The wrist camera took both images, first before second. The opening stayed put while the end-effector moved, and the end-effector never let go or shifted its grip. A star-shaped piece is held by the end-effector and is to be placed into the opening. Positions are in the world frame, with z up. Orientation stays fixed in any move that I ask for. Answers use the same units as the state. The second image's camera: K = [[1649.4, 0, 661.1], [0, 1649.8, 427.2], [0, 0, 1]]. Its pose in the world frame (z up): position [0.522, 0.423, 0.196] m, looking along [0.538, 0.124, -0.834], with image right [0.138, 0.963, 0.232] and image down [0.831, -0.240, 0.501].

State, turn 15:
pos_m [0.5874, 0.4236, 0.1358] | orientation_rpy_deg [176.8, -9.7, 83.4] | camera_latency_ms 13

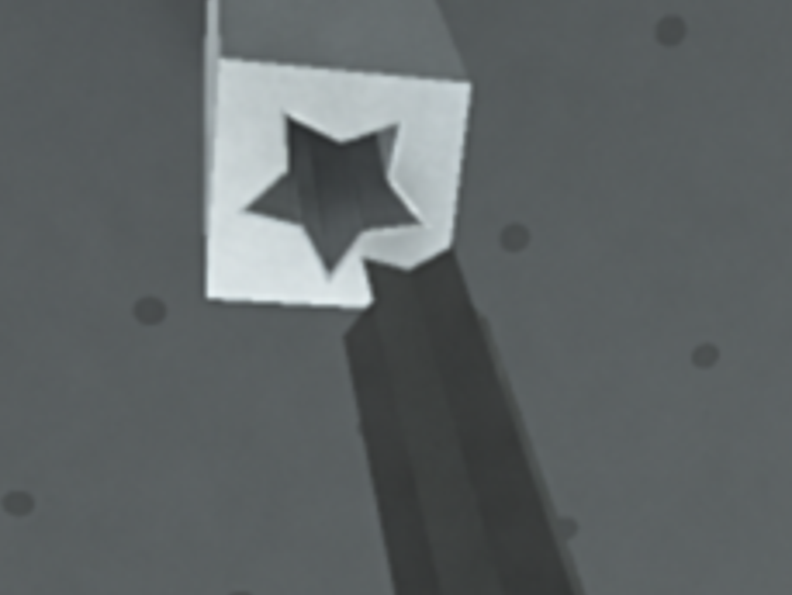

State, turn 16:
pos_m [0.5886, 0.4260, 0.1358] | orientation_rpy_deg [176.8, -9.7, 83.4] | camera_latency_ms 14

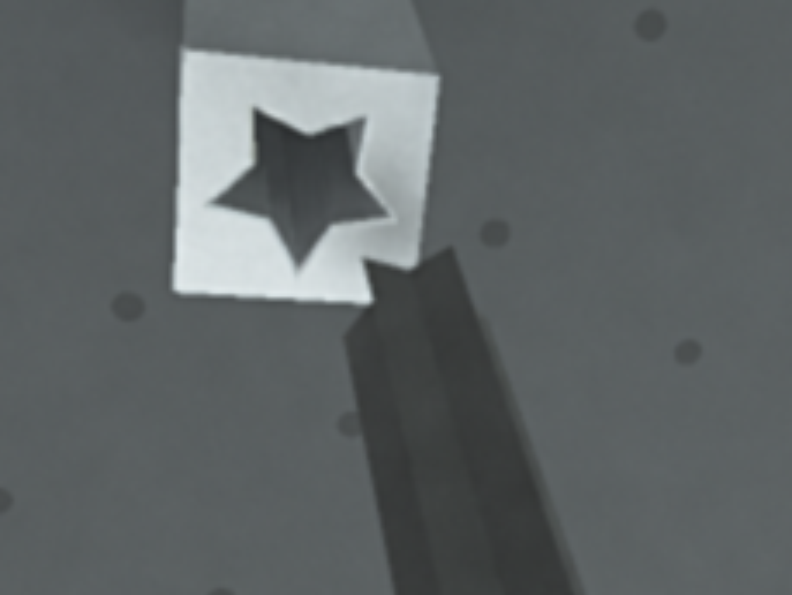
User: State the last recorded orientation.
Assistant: [176.8, -9.7, 83.4]

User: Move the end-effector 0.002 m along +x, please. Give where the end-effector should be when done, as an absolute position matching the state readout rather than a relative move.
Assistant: [0.5906, 0.4260, 0.1358]

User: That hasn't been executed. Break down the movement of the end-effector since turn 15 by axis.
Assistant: [0.0012, 0.0024, 0.0000]

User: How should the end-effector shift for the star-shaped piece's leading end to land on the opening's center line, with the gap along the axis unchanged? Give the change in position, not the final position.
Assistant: [-0.0095, -0.0063, 0.0000]
